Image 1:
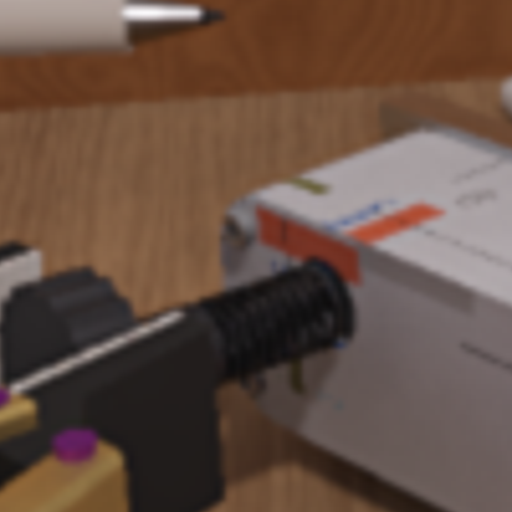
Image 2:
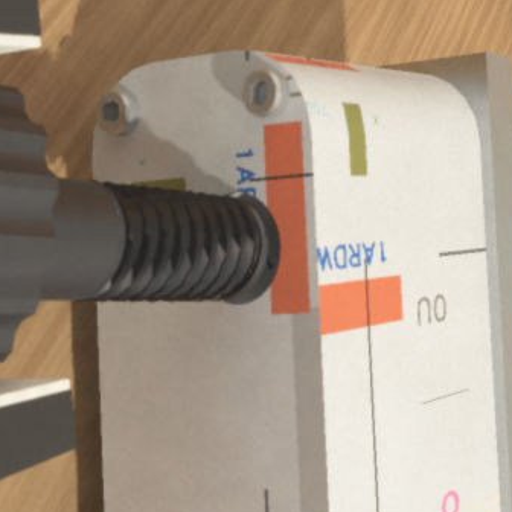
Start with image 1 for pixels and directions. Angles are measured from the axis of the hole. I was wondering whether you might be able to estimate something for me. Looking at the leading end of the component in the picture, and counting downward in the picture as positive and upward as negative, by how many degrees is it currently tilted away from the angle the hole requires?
+4°
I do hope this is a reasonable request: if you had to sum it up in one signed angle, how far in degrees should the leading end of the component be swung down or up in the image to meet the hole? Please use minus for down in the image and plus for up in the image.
+4°
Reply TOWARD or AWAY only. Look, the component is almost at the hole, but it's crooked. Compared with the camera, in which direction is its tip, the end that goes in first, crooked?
TOWARD
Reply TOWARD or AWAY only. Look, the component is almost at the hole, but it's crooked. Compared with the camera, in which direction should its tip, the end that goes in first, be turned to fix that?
AWAY
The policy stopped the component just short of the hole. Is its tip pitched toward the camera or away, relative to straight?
Its tip is pitched toward the camera.
